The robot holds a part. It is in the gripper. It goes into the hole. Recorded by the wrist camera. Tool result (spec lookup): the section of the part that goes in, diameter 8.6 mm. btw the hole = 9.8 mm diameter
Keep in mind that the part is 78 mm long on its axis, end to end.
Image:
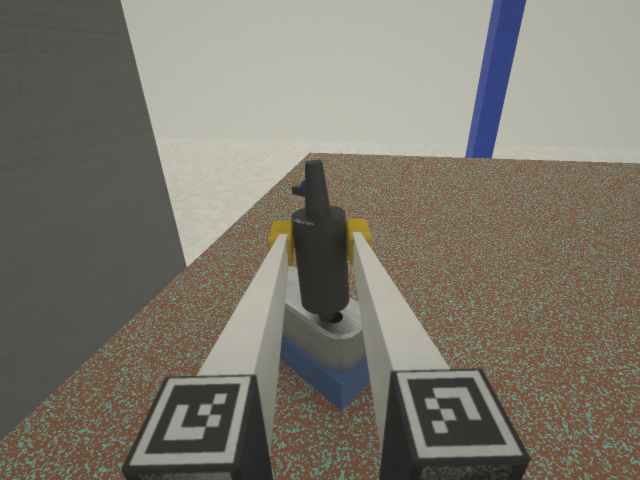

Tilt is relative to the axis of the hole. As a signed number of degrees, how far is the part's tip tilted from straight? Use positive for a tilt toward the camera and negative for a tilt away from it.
+3°
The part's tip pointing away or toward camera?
toward
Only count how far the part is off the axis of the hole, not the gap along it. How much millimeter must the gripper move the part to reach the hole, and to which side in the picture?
3.4 mm to the right
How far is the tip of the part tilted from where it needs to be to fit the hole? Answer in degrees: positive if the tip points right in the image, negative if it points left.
+3°
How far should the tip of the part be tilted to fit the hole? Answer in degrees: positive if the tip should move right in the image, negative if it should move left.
-3°
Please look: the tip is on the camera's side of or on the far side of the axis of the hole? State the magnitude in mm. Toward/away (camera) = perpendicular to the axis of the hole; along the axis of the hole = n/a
far side, 0.2 mm
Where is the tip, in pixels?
(326, 315)
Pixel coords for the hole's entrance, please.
(333, 316)
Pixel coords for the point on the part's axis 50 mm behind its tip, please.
(319, 225)
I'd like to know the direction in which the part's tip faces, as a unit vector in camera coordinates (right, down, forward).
[0.08, 0.90, 0.42]
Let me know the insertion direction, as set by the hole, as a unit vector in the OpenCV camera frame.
[0.02, 0.88, 0.47]
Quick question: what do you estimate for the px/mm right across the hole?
2.0
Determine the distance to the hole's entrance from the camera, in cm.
17.5 cm
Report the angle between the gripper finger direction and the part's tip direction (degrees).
93 deg
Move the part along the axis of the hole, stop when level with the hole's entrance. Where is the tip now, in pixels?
(326, 316)
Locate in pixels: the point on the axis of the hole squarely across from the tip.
(333, 316)
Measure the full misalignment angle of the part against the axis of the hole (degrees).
4 deg
